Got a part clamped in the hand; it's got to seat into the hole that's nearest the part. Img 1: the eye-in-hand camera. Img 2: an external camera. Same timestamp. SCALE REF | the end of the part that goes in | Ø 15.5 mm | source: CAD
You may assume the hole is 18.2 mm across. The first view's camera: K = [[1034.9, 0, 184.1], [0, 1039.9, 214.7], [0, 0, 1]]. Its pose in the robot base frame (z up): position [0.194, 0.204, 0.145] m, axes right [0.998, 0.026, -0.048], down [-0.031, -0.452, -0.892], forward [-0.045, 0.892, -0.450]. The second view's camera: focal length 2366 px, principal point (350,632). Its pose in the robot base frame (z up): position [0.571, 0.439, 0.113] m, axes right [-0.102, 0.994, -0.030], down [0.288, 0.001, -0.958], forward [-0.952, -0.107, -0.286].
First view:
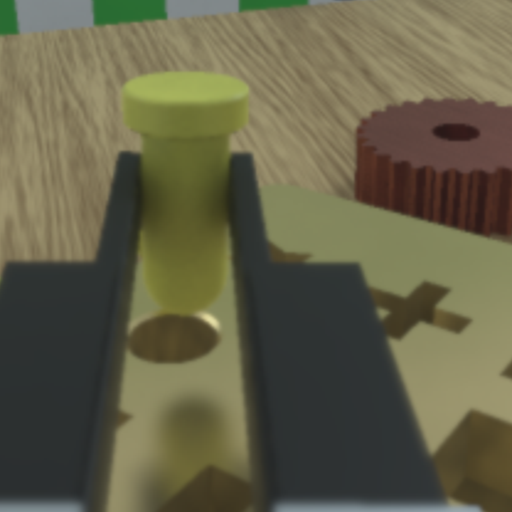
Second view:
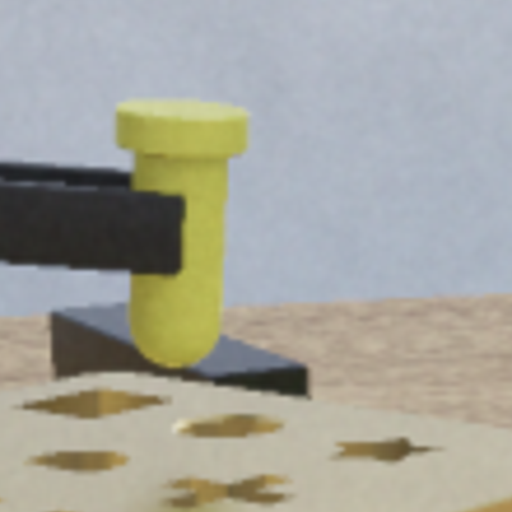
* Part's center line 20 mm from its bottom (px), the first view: (185,208)
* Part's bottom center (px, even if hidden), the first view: (184,309)
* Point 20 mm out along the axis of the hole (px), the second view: (224,307)
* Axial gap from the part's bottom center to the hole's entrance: 0.011 m
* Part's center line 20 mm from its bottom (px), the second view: (177,246)
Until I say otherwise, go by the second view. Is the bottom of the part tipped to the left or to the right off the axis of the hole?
Left
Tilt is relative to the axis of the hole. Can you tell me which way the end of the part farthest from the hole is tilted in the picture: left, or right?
Right
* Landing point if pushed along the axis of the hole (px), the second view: (177,429)
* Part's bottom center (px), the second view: (173,365)
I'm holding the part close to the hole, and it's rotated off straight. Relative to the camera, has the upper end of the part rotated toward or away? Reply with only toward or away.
toward
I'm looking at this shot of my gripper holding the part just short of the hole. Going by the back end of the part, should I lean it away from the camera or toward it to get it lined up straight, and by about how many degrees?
Away from the camera, 3.7°
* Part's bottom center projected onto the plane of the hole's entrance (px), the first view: (187,359)
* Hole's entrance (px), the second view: (229,425)
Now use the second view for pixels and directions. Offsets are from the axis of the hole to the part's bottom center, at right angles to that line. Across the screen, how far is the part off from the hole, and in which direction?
9 mm to the left
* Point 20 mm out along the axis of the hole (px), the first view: (166,245)
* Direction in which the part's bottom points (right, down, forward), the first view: [0.00, 0.93, 0.36]
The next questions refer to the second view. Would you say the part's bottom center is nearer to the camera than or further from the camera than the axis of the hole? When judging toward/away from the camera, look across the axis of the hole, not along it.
Nearer
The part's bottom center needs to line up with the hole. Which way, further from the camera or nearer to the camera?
Further
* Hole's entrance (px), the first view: (172,334)
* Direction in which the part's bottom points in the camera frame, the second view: [-0.06, 0.94, 0.34]
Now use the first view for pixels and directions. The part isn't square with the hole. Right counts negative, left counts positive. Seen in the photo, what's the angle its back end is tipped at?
-3.1°
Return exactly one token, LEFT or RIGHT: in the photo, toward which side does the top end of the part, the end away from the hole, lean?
RIGHT
